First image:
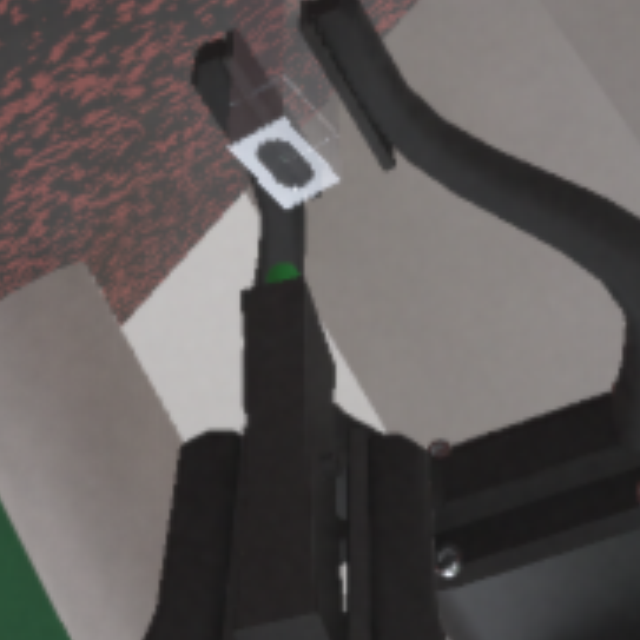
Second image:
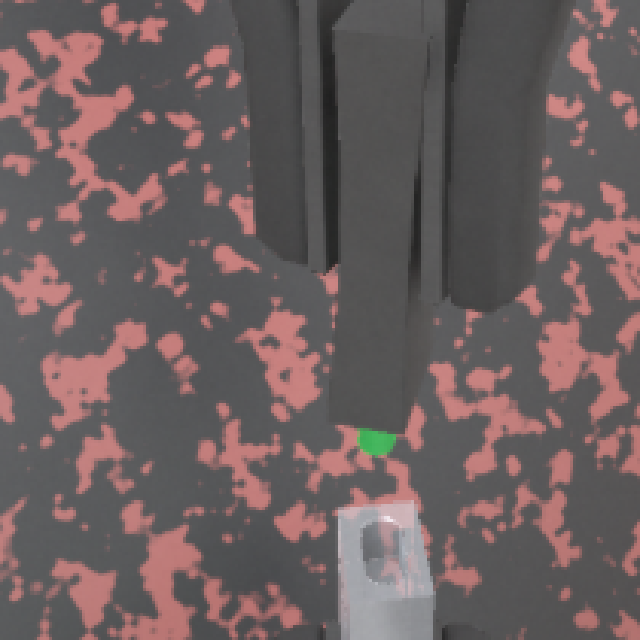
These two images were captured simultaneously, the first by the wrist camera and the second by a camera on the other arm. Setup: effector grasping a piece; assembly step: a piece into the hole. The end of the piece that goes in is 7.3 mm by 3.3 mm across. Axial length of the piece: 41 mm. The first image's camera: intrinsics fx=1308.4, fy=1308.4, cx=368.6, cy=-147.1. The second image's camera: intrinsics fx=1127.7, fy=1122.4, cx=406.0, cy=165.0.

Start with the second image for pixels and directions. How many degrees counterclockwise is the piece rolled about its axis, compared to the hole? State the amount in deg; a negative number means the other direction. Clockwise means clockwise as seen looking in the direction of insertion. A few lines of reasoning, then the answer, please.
Across its tip, its midline runs from [362, 426] to [398, 433]
Matched to the hole, that would run from [362, 430] to [398, 428]
So it's rolled about 20° clockwise
Answer: -20

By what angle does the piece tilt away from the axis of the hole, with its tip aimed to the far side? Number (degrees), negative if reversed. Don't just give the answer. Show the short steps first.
Tip at [380, 429]
30 mm back along its center line: [394, 138]
If it were straight, that would be at [382, 142]
The difference has a component of 4.0 px to the far side
At about 6.05 px/mm, that's 4.0 / 6.05 = 0.7 mm
Its back end leans asin(0.7 / 30) = 1° that way, so its tip points to the near side
Answer: -1

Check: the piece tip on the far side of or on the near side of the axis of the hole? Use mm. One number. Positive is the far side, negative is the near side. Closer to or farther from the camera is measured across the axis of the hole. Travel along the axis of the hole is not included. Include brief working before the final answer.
The second image: tip at [380, 429], hole at [383, 549]
The first image: tip at [287, 286], hole at [284, 164]
Let g be the gap along the axis, d the offset away from the second image's camera, and s the offset to the right in the second image
s ≈ -0.4 mm
In the second image it looks 10.4 mm out along the axis: 0.66 g + 0.75 d = 10.4
In the first image it looks 12.9 mm out along the axis: 0.68 g - 0.65 d - 0.34 s = 12.9
Solving: g = 17.4 mm, d = -1.4 mm
Answer: -1.4

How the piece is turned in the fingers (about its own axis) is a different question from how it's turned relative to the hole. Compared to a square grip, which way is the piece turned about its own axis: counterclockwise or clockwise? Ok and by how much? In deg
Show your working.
Across its tip, its midline runs from [362, 426] to [398, 433]
Square in the fingers, that would run from [364, 423] to [396, 436]
So it's rolled about 15° counterclockwise
Answer: 15° counterclockwise

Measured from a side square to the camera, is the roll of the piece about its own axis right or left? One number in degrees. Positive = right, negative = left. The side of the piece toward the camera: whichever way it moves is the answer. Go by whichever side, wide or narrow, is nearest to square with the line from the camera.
-11

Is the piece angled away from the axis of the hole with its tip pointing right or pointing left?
Left

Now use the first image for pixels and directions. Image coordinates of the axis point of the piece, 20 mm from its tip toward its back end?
[291, 444]

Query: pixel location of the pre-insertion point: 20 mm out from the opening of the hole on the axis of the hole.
[284, 295]

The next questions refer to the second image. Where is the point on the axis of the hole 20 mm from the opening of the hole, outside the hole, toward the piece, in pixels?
[385, 397]

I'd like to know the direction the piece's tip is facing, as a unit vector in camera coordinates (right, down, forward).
[-0.05, 0.88, 0.48]

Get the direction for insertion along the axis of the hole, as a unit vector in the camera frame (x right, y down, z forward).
[-0.02, 0.87, 0.50]

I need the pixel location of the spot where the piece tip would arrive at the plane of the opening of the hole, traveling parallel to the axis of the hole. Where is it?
[379, 561]

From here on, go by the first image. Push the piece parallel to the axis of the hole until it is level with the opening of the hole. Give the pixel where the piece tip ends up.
[287, 173]
